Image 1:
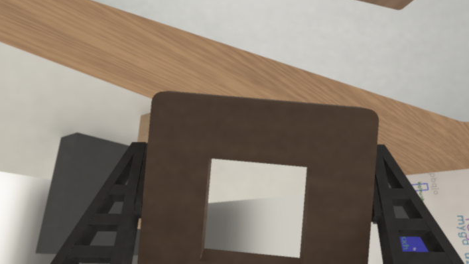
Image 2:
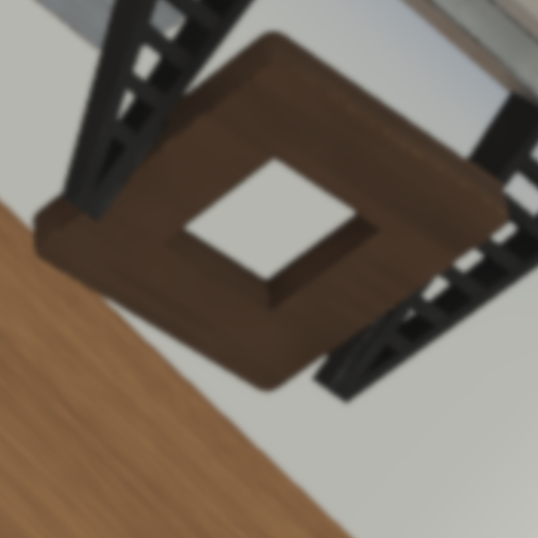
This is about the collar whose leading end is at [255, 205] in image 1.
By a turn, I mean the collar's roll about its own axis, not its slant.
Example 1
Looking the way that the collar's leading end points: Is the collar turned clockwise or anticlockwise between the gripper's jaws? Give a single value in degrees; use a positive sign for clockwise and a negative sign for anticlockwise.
5
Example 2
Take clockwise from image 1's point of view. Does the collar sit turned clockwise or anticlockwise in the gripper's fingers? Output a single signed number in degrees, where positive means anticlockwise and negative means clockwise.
-5
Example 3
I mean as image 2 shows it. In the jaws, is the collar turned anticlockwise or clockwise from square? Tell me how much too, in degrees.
5° anticlockwise
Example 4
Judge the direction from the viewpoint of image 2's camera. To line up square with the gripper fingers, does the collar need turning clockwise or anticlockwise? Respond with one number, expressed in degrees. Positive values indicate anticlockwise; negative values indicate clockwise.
-5
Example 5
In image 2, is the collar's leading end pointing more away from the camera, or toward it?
toward
